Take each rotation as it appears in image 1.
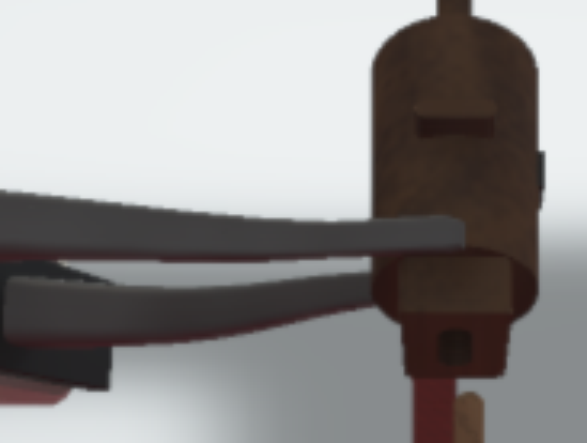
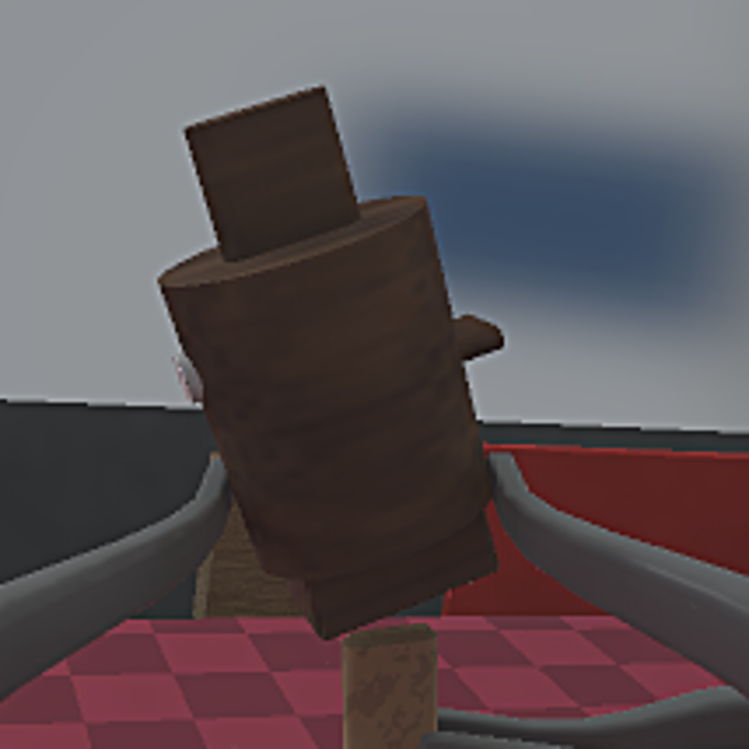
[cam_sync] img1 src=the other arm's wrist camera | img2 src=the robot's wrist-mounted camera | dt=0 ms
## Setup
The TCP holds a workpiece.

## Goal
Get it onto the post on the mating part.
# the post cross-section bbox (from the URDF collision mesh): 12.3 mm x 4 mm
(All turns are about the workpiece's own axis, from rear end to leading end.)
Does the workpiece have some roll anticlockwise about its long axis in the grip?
no
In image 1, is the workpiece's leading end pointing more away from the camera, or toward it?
toward
